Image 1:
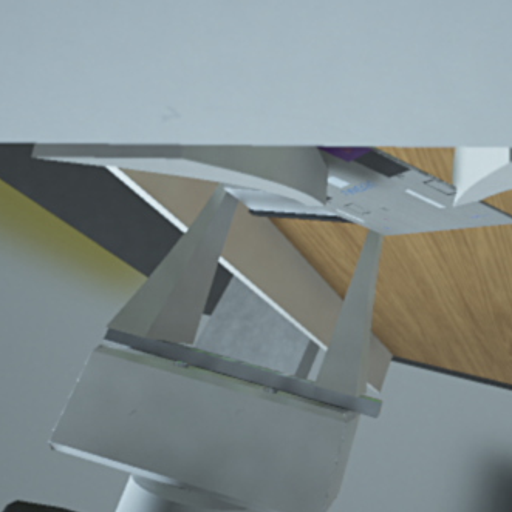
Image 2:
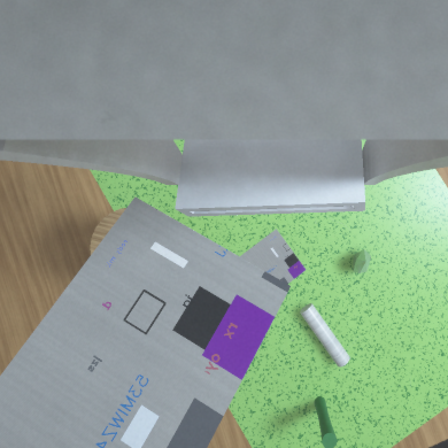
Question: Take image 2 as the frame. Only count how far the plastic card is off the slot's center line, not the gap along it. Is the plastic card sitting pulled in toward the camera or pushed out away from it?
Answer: Pulled in toward the camera, 8.8 mm.

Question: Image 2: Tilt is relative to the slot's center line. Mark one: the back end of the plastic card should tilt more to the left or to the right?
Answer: right

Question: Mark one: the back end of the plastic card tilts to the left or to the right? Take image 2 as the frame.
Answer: left

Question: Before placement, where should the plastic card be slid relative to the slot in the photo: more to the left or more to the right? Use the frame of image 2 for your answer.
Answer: It should be slid more to the right.

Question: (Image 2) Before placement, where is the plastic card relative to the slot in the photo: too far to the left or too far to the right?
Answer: It's too far to the left.

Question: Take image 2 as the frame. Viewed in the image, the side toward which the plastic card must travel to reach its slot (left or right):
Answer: Right
